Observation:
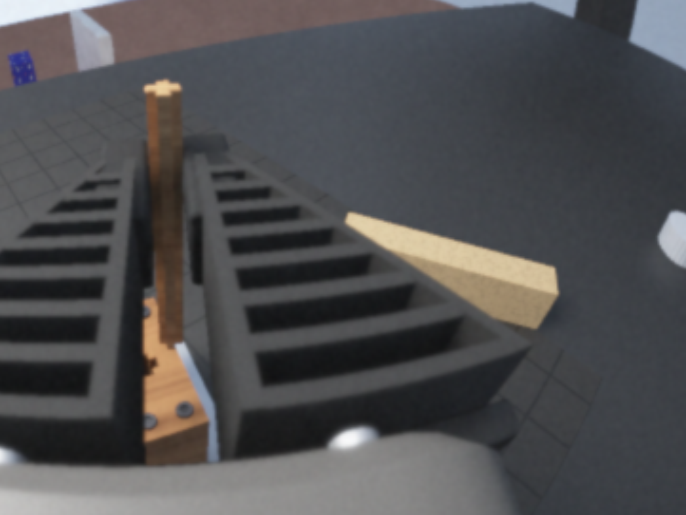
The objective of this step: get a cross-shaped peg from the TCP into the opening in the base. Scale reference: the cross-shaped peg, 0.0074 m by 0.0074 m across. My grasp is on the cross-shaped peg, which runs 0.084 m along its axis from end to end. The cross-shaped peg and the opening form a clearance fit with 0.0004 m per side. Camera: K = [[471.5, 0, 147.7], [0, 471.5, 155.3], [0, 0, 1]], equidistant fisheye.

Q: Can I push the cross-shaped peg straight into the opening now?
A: Not yet. Tilt the cross-shaped peg's back end 2° to the left, pivoting on its tip. Turn it 17° anticlockwise, as seen from its back end. Move the cross-shaped peg 8.9 mm to the left and 7.8 mm toward the viewer. Then guide it straight in.

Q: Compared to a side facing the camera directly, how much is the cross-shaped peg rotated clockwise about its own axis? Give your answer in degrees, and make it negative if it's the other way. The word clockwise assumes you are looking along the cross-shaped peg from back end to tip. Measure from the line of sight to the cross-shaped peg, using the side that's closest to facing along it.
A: -1
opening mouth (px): x=145, y=365
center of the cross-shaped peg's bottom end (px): x=171, y=341
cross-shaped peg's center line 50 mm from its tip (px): x=167, y=215
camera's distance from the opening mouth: 14.7 cm
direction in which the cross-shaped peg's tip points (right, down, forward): [0.05, 0.87, 0.50]
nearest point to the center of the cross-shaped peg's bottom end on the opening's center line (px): x=144, y=364
